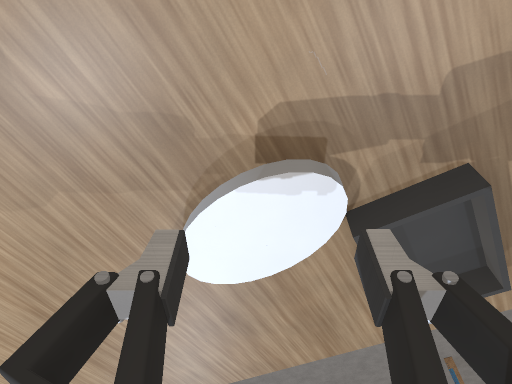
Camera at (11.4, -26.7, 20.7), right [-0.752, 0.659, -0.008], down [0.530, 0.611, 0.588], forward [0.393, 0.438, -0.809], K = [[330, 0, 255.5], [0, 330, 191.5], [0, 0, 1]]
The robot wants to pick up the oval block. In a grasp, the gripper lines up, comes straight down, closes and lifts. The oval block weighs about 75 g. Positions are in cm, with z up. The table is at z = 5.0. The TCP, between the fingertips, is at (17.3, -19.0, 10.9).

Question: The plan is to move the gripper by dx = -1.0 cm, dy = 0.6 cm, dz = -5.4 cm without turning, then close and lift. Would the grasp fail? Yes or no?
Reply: Yes

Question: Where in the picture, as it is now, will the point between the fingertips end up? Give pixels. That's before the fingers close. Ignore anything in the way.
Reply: (290, 170)

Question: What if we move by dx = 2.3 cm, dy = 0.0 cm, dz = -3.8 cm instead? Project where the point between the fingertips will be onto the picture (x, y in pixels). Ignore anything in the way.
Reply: (236, 213)

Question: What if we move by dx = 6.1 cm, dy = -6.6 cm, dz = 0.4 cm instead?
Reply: (43, 232)

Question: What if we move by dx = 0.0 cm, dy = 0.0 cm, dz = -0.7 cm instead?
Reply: (272, 232)

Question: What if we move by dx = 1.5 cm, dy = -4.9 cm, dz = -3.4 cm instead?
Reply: (174, 145)
